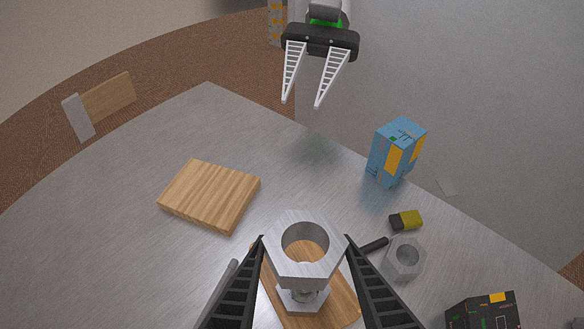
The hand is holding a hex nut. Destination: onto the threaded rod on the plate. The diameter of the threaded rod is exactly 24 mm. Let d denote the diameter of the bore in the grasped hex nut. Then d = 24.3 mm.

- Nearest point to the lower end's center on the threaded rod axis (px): [307, 254]
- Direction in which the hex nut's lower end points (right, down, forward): [0.00, 0.72, 0.70]
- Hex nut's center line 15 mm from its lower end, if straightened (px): [305, 246]

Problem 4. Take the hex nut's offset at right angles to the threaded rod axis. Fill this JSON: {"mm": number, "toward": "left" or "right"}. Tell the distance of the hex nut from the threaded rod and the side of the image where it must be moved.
{"mm": 2, "toward": "right"}
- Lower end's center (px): [304, 258]
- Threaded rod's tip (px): [305, 275]

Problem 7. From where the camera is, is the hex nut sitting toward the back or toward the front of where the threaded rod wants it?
front

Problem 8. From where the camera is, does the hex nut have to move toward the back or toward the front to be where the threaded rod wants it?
back
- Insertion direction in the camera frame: [0.00, 0.72, 0.70]

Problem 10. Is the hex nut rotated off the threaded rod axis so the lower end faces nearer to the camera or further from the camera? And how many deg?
0°

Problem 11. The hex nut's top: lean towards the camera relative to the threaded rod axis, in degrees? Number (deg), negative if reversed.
0
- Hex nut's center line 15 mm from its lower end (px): [305, 246]
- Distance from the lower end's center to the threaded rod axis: 3 mm
